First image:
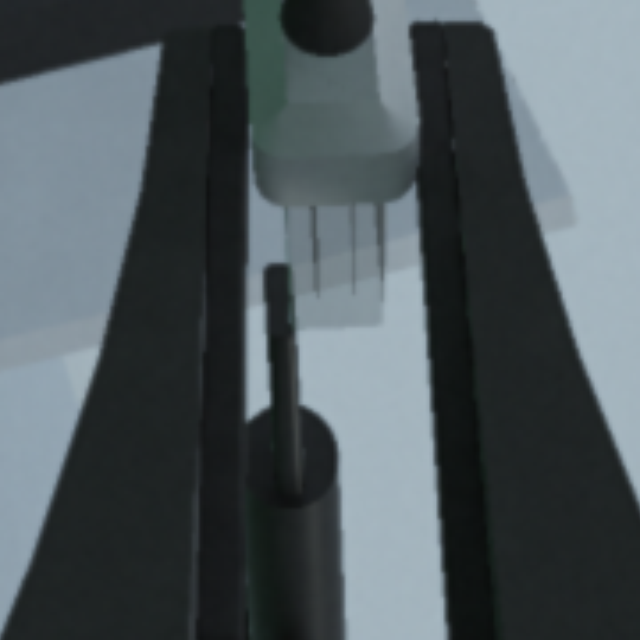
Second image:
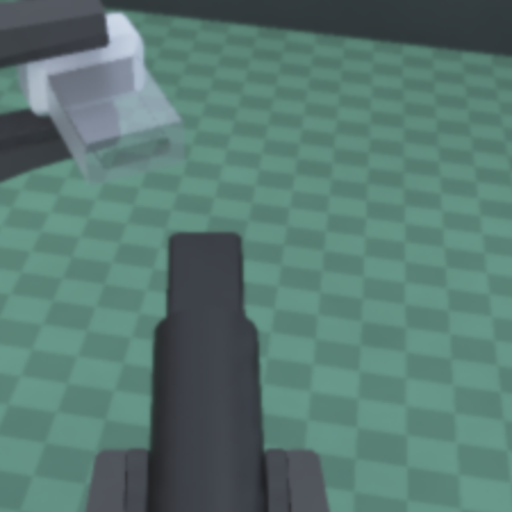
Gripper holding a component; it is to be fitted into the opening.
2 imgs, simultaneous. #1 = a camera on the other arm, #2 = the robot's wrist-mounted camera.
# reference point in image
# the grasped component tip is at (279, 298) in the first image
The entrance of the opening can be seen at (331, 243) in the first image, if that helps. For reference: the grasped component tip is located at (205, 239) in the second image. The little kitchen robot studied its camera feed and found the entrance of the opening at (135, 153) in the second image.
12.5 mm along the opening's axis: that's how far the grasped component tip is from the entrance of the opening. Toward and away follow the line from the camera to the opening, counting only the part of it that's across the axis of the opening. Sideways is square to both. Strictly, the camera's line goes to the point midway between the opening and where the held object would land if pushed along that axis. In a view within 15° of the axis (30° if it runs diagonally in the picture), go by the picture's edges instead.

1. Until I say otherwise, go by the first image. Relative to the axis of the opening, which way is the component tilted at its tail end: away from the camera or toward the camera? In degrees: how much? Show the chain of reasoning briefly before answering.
Leading end at (279, 298)
30 mm back along its center line: (296, 612)
If it were straight, that would be at (290, 477)
The difference has a component of 145.5 px toward the camera
At about 13.17 px/mm, that's 145.5 / 13.17 = 11.0 mm
Its tail end leans asin(11.0 / 30) = 22° that way, so its leading end points away from the camera
Answer: toward, 22°

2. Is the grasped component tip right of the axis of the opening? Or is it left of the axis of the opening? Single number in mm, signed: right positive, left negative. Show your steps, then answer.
Leading end at (279, 298), opening at (331, 243)
Gap along the axis ≈ 12.5 mm
Pushed straight in, it lands at (273, 204)
Its miss has a component of 56.8 px left
Scale that way ≈ 16.34 px/mm
Offset = 56.8 / 16.34 = 3.5 mm
Answer: -3.5

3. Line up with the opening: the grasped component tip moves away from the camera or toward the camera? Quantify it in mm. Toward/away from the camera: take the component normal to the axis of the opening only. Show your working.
The first image: leading end at (279, 298), opening at (331, 243)
The second image: leading end at (205, 239), opening at (135, 153)
Let g be the gap along the axis, d the offset away from the first image's camera, and s the offset to the right in the first image
s ≈ -3.5 mm
In the first image it looks 3.6 mm out along the axis: 0.48 g - 0.88 d - 0.03 s = 3.6
In the second image it looks 11.2 mm out along the axis: 0.63 g + 0.29 d - 0.72 s = 11.2
Solving: g = 12.5 mm, d = 2.8 mm
Answer: toward, 2.8 mm

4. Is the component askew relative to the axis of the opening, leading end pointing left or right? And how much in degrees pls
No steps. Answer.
0°
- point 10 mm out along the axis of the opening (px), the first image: (333, 319)
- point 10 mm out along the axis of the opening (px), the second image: (168, 206)
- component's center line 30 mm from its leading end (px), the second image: (206, 464)
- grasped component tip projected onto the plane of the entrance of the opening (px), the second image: (162, 173)
